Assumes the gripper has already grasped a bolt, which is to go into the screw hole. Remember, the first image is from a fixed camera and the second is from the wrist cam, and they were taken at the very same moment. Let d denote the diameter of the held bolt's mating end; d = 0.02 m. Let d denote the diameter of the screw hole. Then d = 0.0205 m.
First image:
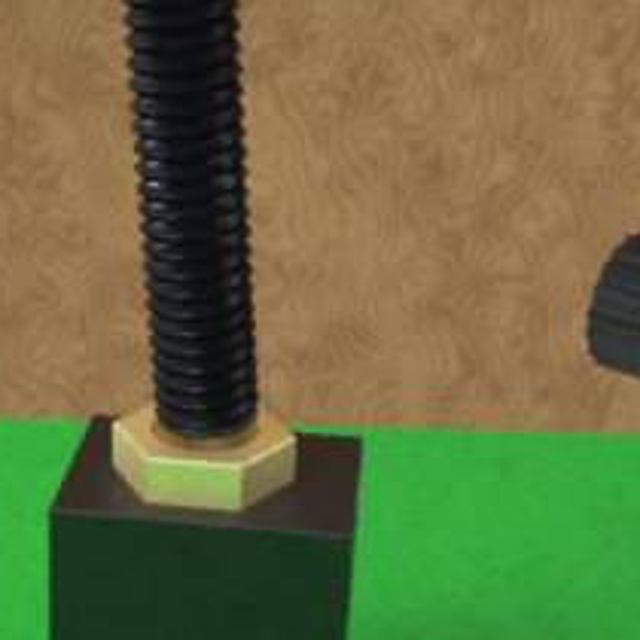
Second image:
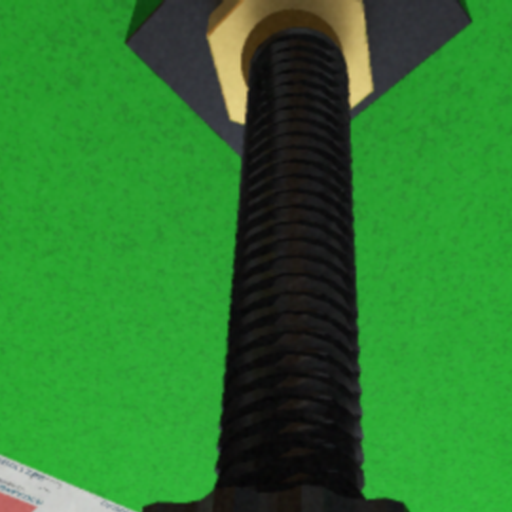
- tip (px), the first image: (207, 417)
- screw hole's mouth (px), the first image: (204, 429)
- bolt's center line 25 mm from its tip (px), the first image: (199, 292)
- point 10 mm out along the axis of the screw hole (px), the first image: (206, 379)
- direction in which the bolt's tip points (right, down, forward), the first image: [0.03, 0.85, 0.53]
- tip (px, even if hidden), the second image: (299, 74)
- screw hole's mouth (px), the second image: (292, 64)
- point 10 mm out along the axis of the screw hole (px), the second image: (292, 89)
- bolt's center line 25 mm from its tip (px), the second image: (297, 154)
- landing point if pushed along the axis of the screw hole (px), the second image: (298, 67)
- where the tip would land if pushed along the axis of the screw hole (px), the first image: (207, 431)
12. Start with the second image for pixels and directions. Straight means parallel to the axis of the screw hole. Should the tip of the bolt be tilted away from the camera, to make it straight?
Yes
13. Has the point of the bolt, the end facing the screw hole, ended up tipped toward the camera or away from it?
Toward the camera
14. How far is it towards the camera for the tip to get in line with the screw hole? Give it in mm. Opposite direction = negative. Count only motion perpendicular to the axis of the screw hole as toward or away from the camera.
0.5
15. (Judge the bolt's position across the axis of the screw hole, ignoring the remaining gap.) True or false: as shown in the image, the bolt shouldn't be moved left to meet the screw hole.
False
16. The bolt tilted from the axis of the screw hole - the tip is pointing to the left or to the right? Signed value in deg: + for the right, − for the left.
1.5
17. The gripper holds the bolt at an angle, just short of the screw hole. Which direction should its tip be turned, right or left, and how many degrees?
Left, 1.5 degrees
